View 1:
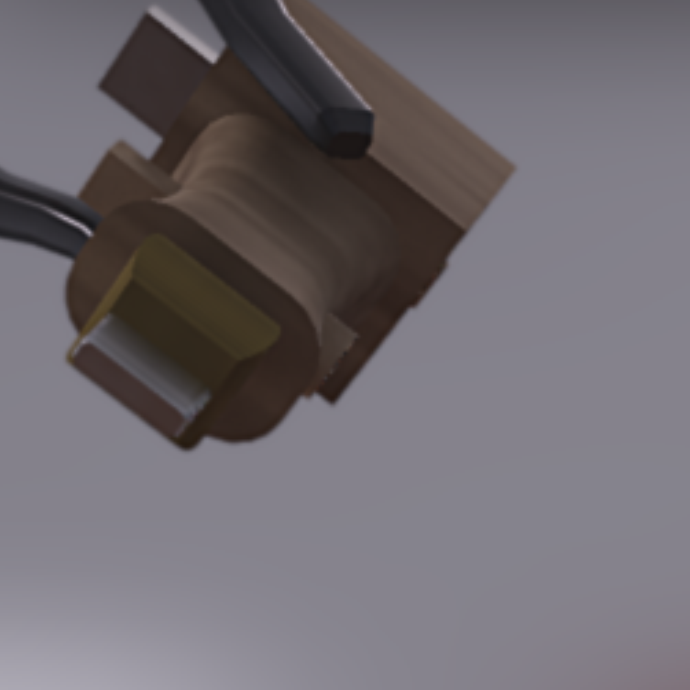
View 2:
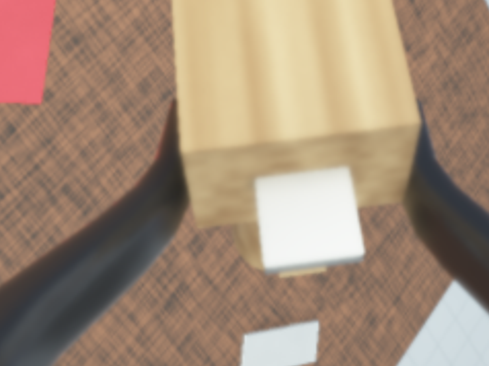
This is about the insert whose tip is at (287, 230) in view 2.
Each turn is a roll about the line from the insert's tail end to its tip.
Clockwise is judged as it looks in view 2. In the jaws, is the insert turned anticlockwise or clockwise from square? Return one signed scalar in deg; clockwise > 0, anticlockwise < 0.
-8
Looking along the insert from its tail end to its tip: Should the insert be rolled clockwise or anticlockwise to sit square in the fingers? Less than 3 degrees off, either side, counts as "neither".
Clockwise
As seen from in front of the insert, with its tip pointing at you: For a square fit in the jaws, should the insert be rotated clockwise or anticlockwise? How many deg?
Anticlockwise, 8 degrees
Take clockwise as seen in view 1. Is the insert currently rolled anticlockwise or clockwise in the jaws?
Clockwise
